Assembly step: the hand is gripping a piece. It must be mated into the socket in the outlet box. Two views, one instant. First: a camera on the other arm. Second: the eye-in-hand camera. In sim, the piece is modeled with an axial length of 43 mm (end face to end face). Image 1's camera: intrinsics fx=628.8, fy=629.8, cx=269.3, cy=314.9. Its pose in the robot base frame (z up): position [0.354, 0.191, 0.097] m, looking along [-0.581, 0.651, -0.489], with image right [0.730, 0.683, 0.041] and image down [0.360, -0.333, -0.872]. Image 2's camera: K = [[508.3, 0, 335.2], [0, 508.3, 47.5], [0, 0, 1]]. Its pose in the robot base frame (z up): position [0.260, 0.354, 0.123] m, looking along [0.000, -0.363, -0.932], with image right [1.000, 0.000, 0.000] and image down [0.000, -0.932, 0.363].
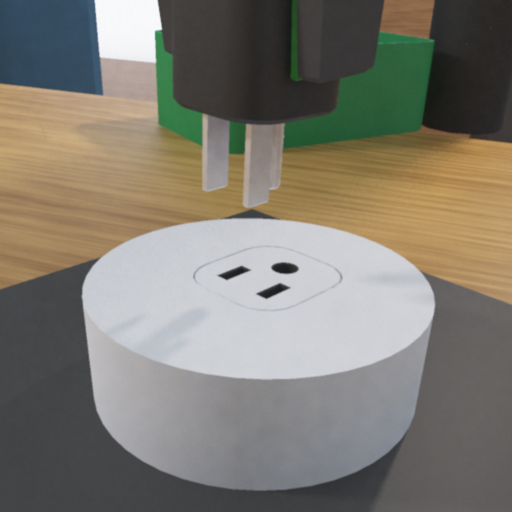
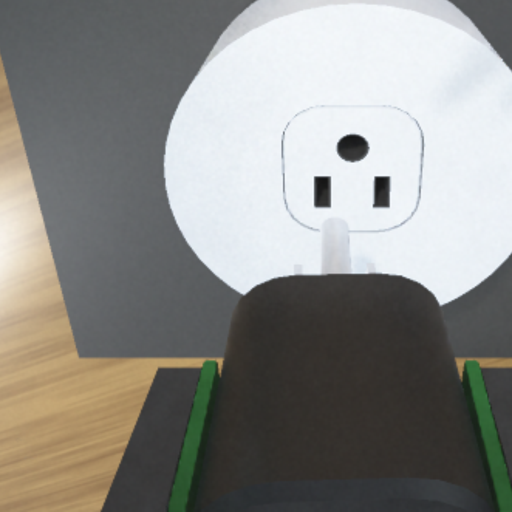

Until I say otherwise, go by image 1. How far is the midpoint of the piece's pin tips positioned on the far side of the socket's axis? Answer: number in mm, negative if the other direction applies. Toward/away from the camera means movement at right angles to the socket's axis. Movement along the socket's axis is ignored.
1
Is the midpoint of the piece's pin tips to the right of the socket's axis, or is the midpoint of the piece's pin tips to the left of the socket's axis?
left
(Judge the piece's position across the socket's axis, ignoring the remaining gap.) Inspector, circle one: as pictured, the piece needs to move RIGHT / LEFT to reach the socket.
Right
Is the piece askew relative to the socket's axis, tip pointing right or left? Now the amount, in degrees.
1° left
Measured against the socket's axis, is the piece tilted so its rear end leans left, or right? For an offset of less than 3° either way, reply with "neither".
neither
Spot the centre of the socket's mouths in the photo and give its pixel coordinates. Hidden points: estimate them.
[268, 275]
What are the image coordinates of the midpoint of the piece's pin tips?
[251, 191]
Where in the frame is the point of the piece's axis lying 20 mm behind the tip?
[255, 98]
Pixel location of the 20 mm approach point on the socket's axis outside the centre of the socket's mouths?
[272, 193]
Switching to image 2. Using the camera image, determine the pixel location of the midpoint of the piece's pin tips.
[334, 253]
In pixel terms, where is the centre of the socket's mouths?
[352, 172]
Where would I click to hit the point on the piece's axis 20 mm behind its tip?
[337, 359]
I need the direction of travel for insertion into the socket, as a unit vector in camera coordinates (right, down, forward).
[0.00, -0.36, 0.93]
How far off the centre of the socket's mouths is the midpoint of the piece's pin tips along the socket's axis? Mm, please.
20 mm
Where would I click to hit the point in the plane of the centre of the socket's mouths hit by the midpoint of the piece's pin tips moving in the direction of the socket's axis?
[334, 183]
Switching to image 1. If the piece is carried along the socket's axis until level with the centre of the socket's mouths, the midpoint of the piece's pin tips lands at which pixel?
[249, 273]
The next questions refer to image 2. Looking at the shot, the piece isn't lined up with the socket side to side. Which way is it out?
Left
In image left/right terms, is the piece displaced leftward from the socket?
Yes
